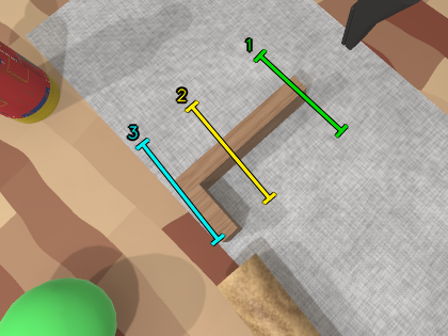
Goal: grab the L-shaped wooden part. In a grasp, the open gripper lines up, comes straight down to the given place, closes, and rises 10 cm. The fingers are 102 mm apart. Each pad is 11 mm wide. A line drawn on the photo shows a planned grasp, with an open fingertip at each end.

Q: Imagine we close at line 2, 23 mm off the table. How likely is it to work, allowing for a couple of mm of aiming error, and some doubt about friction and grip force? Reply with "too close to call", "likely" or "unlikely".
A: likely
